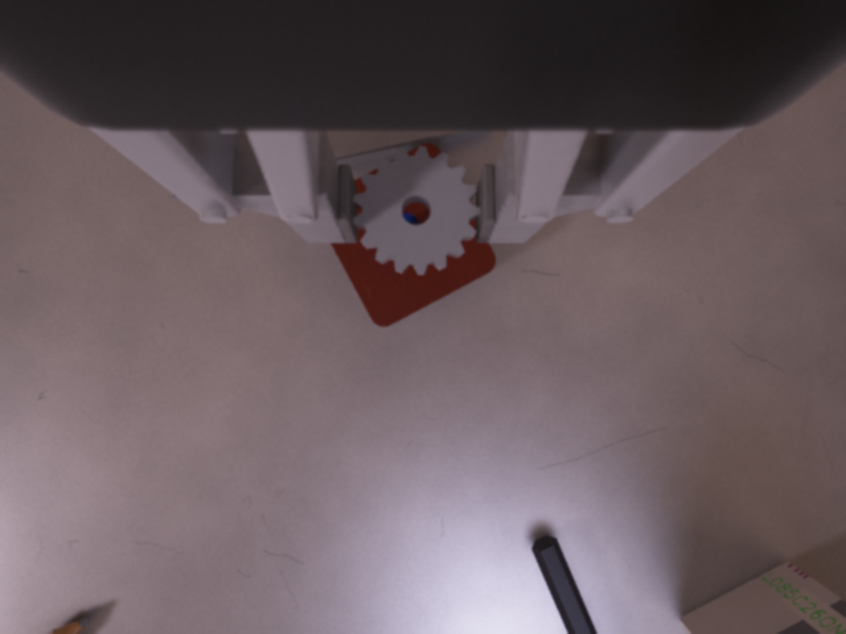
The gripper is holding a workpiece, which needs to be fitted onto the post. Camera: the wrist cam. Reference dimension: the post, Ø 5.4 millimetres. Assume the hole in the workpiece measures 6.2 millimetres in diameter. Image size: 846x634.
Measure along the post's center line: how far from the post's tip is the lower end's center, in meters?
Hard to tell when looking along the axis: about 0.002 to 0.018 m. A side view would help.
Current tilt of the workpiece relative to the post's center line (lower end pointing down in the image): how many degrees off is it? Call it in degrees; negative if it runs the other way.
0
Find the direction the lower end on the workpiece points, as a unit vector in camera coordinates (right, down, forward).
[0.00, -0.05, 1.00]
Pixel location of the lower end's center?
(416, 215)
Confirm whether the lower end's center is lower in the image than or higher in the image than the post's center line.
higher
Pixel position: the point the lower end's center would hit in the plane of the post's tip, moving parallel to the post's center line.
(415, 218)
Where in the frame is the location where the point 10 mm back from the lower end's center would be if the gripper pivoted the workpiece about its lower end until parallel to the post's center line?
(417, 210)
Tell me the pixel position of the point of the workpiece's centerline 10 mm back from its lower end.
(416, 210)
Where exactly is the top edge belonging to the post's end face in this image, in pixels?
(407, 213)
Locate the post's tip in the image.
(407, 224)
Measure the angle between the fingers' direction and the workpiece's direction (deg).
10 degrees
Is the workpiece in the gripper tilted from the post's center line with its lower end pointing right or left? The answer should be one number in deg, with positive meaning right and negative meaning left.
2
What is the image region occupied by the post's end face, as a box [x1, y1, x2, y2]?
[395, 213, 418, 236]
